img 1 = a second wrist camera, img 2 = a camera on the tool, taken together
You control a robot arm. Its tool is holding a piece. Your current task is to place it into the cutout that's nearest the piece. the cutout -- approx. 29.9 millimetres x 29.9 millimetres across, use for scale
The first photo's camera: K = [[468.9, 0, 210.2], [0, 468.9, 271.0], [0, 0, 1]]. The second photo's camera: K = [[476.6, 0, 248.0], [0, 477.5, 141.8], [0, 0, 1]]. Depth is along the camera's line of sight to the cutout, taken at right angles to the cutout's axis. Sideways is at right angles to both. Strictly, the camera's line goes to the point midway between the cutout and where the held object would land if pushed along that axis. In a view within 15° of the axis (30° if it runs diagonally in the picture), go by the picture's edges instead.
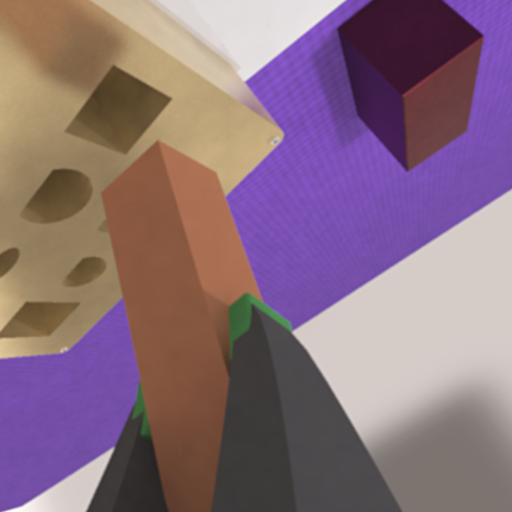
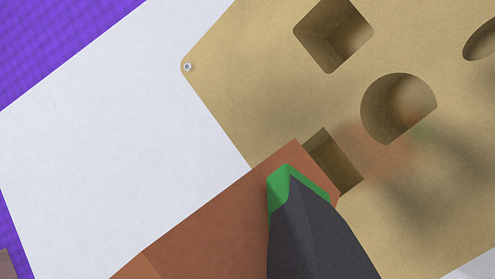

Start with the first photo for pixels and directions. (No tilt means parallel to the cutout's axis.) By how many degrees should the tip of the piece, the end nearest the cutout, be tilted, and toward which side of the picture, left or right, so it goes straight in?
11.2° to the left
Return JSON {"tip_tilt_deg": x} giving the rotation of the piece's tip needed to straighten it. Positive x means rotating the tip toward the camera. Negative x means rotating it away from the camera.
{"tip_tilt_deg": 3.2}
